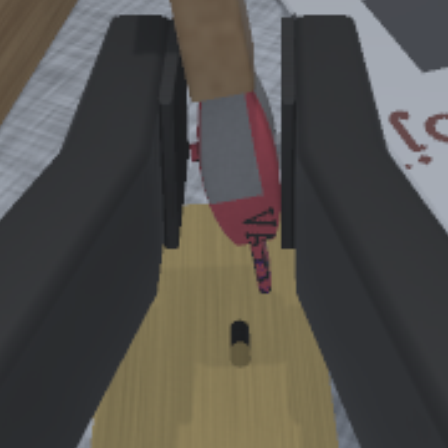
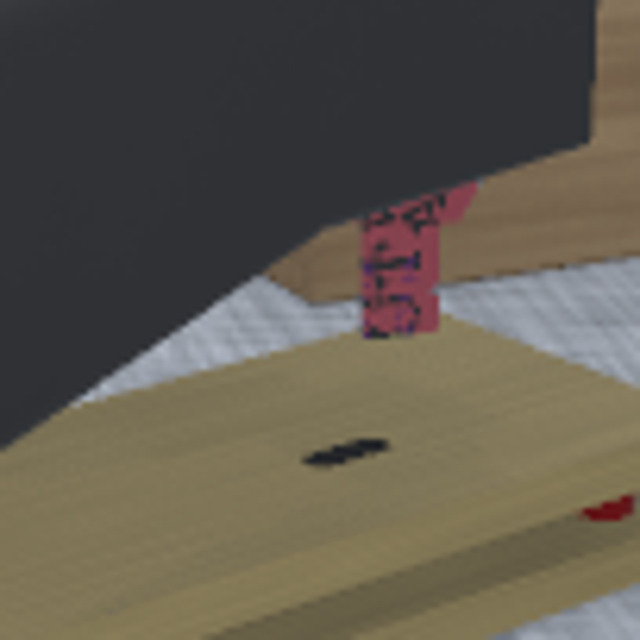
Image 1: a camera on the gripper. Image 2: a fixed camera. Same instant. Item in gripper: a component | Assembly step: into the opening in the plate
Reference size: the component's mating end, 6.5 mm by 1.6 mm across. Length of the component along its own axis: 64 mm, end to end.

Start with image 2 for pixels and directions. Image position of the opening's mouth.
x=346, y=452
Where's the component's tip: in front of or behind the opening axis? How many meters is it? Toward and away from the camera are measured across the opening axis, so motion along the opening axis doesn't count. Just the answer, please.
in front, 0.0015 m
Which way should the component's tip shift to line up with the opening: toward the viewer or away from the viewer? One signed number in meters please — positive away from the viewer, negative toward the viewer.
0.0015
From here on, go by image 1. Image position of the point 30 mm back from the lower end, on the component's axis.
x=221, y=59
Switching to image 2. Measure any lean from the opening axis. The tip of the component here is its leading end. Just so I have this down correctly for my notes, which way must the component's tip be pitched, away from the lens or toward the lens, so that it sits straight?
Away
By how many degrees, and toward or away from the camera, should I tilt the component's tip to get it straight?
11.0 degrees, away from the camera.
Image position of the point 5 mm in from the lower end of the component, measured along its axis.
x=401, y=256
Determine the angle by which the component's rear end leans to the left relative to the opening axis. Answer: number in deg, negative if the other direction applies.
2.3
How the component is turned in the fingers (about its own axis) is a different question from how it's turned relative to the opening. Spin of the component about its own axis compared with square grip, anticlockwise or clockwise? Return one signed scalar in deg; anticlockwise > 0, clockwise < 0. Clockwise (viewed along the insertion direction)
2.6
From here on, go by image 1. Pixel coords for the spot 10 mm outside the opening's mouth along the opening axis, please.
x=238, y=279
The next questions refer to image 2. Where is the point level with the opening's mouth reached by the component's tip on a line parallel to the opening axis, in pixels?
x=392, y=463
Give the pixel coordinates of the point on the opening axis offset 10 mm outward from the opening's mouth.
x=353, y=308
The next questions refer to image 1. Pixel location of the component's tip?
x=264, y=277
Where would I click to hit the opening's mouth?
x=240, y=343
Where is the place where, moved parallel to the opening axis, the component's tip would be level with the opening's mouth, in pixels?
x=265, y=334
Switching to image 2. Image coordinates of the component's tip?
x=400, y=333
